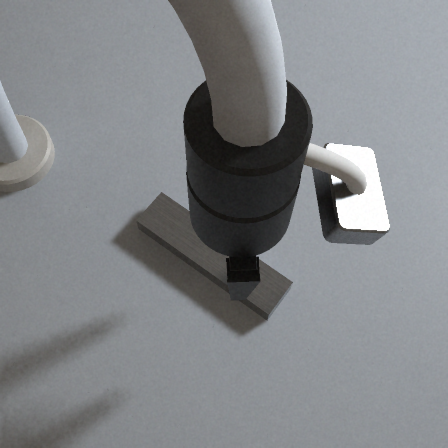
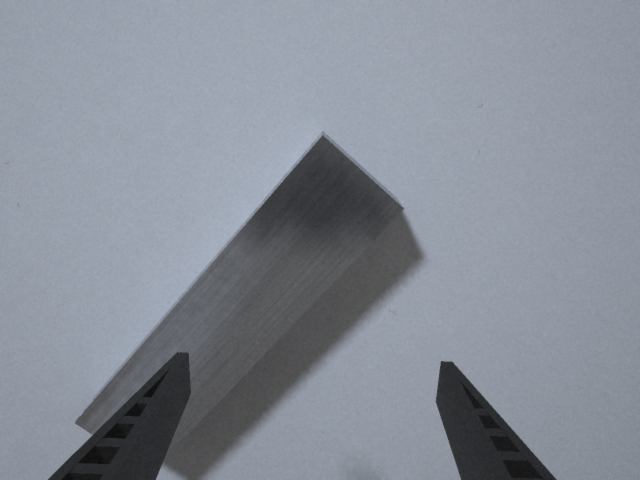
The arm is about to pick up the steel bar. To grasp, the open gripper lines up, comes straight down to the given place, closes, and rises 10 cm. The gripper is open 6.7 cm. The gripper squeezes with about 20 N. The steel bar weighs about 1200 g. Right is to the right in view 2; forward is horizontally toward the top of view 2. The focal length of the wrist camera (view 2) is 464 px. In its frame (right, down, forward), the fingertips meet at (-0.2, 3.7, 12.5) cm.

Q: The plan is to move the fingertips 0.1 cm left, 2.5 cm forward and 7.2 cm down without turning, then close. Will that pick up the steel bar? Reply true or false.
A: false

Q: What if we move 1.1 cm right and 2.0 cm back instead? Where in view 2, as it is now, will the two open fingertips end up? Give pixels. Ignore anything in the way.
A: (233, 437) and (470, 445)

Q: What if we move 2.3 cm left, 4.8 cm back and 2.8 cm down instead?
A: (158, 445) and (346, 451)

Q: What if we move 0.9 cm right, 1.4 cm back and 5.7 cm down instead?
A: (255, 321) and (424, 327)
